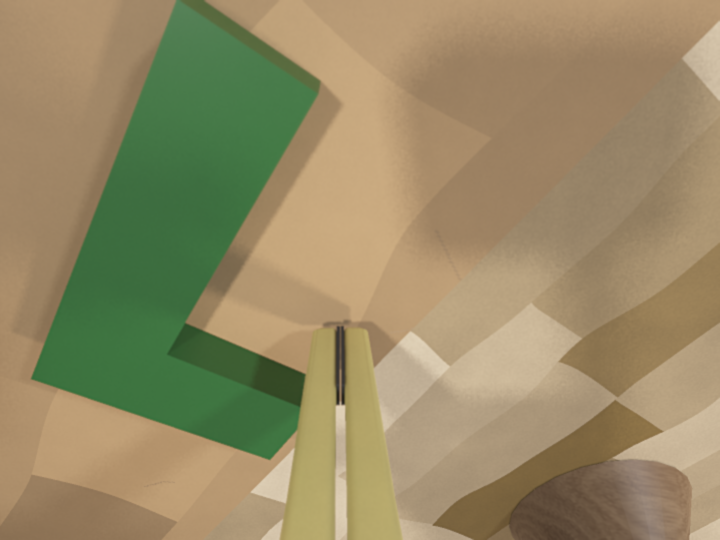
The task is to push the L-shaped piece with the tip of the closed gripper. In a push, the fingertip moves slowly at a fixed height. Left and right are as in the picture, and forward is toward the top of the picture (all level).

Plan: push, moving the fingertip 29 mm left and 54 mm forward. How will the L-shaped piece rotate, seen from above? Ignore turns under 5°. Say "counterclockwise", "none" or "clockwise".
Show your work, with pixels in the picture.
The push goes from (340, 335) to (198, 148).
In the picture, it goes mostly up.
The center of mass is at (183, 299).
The push's line passes right of the center of mass.
Pushing up, right of the center of mass, turns it counterclockwise.
Answer: counterclockwise
